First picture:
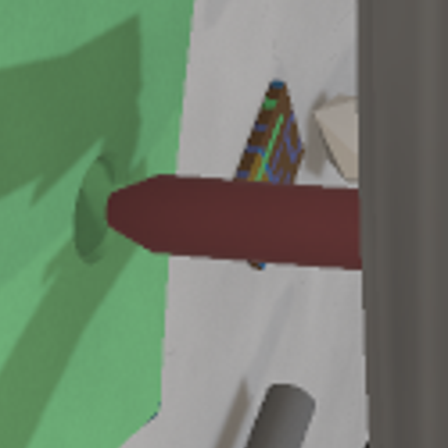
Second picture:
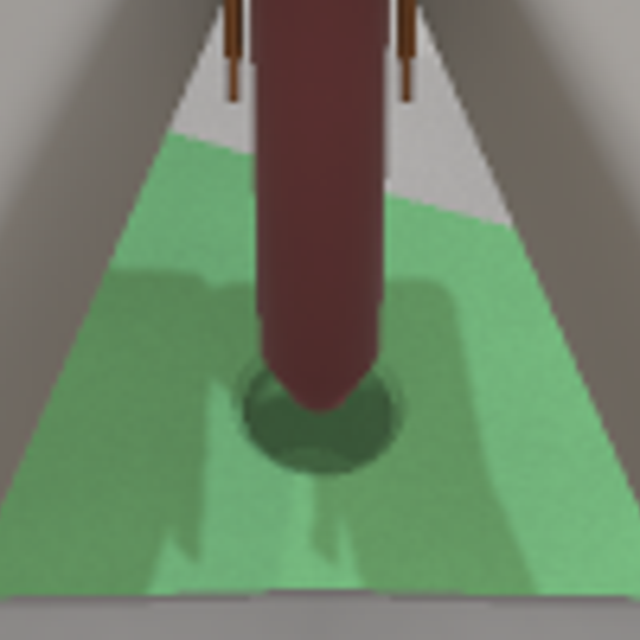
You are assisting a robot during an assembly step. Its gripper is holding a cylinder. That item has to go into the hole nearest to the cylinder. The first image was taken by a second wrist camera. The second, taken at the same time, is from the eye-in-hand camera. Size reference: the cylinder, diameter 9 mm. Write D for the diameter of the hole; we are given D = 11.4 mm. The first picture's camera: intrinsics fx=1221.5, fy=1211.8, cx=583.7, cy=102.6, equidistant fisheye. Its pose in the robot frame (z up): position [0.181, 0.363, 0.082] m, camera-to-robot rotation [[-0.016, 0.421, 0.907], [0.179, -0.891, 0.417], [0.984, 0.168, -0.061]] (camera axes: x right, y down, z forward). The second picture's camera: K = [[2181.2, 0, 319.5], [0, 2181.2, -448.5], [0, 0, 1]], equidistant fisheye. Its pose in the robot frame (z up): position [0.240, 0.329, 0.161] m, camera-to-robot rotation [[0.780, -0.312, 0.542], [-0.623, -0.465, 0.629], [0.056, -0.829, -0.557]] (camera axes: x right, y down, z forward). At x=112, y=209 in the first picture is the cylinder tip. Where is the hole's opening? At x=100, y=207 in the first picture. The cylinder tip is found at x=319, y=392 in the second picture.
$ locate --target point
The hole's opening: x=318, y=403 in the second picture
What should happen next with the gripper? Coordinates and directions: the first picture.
Tilt the cylinder's rear end 7° down in the image and 4° towards the camera, pivoting on its tip. Then guide it straight in.
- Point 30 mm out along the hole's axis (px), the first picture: x=352, y=260
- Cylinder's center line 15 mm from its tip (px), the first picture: x=239, y=220
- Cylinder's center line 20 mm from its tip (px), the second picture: x=319, y=201
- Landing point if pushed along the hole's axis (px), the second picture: x=318, y=402
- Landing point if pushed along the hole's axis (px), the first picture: x=100, y=207
